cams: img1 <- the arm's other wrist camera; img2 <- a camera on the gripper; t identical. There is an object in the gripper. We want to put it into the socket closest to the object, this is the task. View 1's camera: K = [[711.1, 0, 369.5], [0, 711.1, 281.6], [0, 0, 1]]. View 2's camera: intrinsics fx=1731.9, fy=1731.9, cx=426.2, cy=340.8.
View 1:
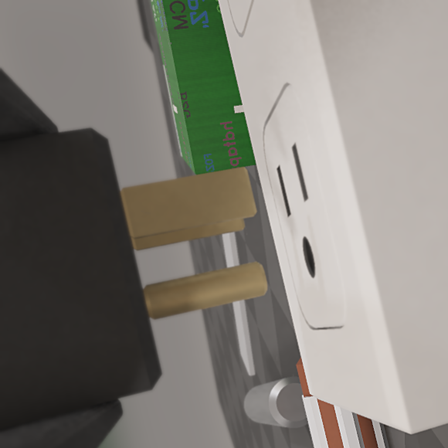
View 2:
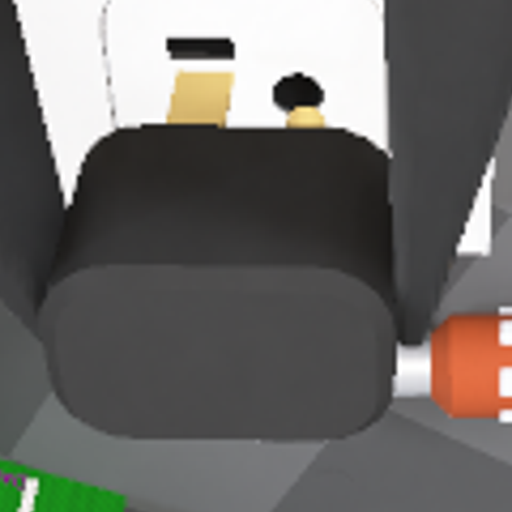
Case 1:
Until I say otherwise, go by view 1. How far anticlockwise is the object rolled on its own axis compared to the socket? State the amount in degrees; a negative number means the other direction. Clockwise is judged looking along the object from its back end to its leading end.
0
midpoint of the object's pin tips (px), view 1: [254, 236]
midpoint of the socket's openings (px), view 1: [299, 217]
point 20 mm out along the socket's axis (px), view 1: [157, 245]
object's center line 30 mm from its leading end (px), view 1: [21, 282]
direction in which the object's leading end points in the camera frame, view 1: [0.93, -0.22, 0.30]
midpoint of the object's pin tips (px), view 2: [255, 121]
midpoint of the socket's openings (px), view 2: [248, 95]
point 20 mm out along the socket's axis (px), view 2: [232, 195]
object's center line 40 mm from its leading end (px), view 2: [220, 351]
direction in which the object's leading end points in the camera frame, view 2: [0.01, -0.66, 0.76]
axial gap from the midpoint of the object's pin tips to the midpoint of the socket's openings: 7 mm
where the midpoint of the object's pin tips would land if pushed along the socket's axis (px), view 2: [260, 87]
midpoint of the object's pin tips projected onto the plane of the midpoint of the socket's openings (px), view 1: [303, 226]

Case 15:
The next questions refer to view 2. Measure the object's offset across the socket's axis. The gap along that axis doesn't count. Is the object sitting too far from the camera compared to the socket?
No

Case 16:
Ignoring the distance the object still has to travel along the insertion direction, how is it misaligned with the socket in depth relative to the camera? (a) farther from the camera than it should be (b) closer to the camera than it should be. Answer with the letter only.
b
